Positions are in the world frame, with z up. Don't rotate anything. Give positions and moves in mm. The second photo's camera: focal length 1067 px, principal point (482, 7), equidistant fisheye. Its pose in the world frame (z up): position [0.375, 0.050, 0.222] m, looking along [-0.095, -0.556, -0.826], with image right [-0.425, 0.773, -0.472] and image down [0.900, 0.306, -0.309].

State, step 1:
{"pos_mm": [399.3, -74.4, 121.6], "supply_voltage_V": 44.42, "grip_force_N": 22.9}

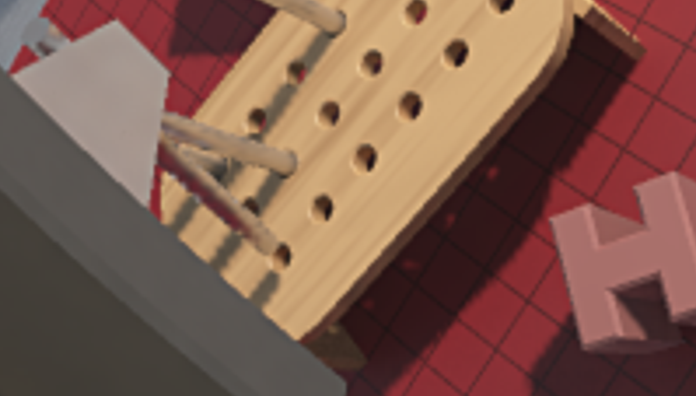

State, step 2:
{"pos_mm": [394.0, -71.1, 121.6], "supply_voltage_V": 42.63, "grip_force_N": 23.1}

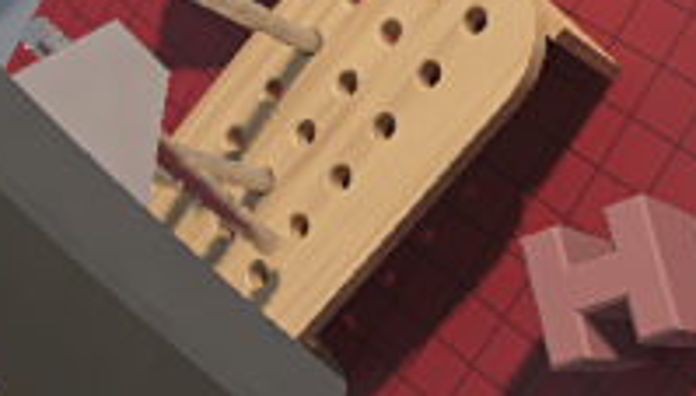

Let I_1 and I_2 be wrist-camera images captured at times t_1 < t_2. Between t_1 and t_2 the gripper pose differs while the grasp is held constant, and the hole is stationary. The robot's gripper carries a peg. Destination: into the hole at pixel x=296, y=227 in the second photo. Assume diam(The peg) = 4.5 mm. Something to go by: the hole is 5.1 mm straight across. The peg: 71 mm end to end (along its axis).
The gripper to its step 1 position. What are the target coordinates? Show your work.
Now at [394.0, -71.1, 121.6]
Move by [5.3, -3.3, 0.0]
x: 394.0 + 5.3 = 399.3
y: -71.1 - 3.3 = -74.4
z: 121.6 + 0.0 = 121.6
Answer: [399.3, -74.4, 121.6]

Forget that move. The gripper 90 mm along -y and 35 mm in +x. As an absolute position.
[429.0, -161.1, 121.6]

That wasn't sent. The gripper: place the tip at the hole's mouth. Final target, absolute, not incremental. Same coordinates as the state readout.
[390.0, -72.5, 114.0]
